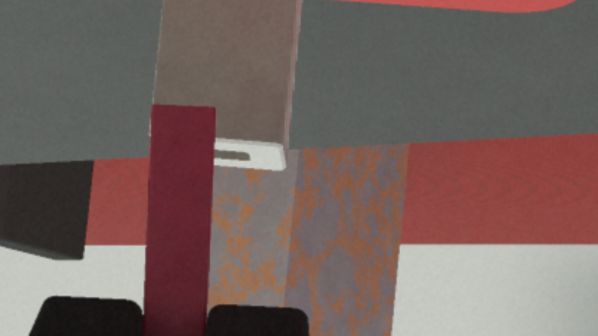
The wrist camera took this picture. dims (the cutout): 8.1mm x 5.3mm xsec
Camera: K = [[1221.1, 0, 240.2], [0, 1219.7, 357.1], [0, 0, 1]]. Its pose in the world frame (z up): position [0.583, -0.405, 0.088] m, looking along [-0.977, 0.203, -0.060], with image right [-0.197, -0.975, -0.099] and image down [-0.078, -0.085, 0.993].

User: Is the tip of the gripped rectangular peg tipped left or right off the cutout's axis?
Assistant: Left

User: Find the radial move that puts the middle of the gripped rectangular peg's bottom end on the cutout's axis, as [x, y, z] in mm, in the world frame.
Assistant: [-23.4, 1.2, 0.0]

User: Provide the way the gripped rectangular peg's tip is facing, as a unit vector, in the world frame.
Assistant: [0.10, 0.03, -0.99]

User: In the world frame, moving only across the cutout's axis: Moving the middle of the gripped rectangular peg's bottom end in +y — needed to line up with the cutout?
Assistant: Yes

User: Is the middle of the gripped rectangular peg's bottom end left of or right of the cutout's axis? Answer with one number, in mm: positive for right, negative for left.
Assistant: -5

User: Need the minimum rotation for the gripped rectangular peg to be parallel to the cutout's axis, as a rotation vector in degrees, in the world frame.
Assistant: [-2, 6, 0]

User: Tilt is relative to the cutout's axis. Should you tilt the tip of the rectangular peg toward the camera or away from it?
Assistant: away

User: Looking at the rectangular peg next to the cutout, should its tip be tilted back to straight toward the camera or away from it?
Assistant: Its tip should be tilted back away from the camera.

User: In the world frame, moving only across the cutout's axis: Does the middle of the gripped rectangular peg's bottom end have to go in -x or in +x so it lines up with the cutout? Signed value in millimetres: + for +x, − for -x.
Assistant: -23

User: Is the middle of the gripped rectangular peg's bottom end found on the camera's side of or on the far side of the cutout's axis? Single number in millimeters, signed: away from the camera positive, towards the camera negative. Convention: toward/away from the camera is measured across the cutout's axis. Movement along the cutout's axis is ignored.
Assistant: -23

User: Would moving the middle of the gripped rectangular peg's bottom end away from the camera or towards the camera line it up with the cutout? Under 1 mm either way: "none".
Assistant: Away
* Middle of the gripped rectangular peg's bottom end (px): (184, 108)
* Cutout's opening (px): (219, 154)
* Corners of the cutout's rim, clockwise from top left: (186, 147), (248, 152), (251, 161), (191, 156)
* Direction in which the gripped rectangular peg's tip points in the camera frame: [0.05, -1.00, -0.03]
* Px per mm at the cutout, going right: 7.7
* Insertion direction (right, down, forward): [0.10, -0.99, 0.06]
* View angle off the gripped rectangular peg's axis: 81°
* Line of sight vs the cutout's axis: 77°

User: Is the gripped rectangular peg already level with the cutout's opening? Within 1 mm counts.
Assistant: Yes
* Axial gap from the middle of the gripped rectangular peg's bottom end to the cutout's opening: 1 mm
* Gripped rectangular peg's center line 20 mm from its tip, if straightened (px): (165, 287)
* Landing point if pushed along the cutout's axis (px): (184, 104)
